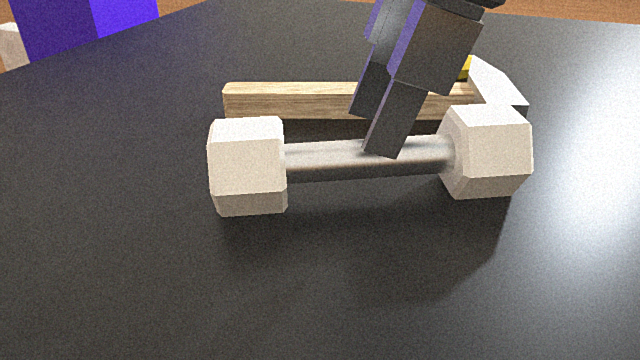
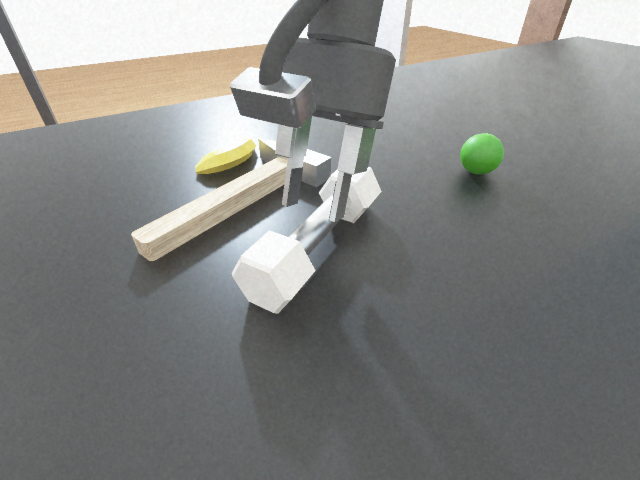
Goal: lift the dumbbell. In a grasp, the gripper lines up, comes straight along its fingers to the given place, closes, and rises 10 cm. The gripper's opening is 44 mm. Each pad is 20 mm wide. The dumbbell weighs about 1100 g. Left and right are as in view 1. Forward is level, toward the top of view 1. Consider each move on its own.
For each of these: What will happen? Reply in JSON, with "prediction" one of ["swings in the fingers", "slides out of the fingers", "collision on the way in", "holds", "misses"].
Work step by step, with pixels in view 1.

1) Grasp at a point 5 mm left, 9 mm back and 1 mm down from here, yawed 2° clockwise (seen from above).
Open fingertips: [357, 125] and [368, 161]
Their height above the table: 38 mm
Way in: clear.
The fingers overlap it by 3 mm from their tips.
They meet a corner or a slope.
That's too steep for friction to hold.
Answer: {"prediction": "slides out of the fingers"}

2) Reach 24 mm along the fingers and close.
Open fingertips: [349, 149] and [361, 185]
Their height above the table: 16 mm
Way in: clear.
The fingers overlap it by 25 mm from their tips.
Width at the pads: 23 mm
Once gripped, the pads press on it head-on.
Weight: about 1100 g
Center of mass: [367, 158]
The pads can hold that.
Answer: {"prediction": "holds"}

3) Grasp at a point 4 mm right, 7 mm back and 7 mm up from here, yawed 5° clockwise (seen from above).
Open fingertips: [373, 111] and [383, 146]
Their height above the table: 46 mm
Way in: clear.
Between the pads: nothing. They close 6 mm short of it.
Answer: {"prediction": "misses"}

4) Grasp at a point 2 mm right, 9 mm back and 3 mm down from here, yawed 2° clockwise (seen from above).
Open fingertips: [367, 128] and [380, 164]
Their height above the table: 35 mm
Way in: clear.
The fingers overlap it by 5 mm from their tips.
They meet a corner or a slope.
That's too steep for friction to hold.
Answer: {"prediction": "slides out of the fingers"}

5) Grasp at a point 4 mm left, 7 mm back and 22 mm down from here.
Open fingertips: [356, 152] and [370, 190]
Their height above the table: 17 mm
Way in: clear.
The fingers overlap it by 25 mm from their tips.
Width at the pads: 23 mm
Once gripped, the pads press on it head-on.
Weight: about 1100 g
Center of mass: [367, 158]
The pads can hold that.
Answer: {"prediction": "holds"}

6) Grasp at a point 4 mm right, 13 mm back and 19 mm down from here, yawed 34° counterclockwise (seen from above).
Open fingertips: [351, 158] and [404, 187]
Their height above the table: 19 mm
Way in: a finger hits the dumbbell at [345, 140].
Answer: {"prediction": "collision on the way in"}

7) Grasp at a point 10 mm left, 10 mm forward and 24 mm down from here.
Open fingertips: [345, 143] and [357, 177]
Their height above the table: 15 mm
Way in: a finger hits the dumbbell at [388, 145].
Answer: {"prediction": "collision on the way in"}

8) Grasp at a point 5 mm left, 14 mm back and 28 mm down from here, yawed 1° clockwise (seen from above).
Open fingertips: [356, 166] and [367, 206]
Their height above the table: 11 mm
Way in: clear.
The fingers overlap it by 31 mm from their tips.
Width at the pads: 23 mm
Once gripped, the pads press on it head-on.
Weight: about 1100 g
Center of mass: [367, 158]
The pads can hold that.
Answer: {"prediction": "holds"}
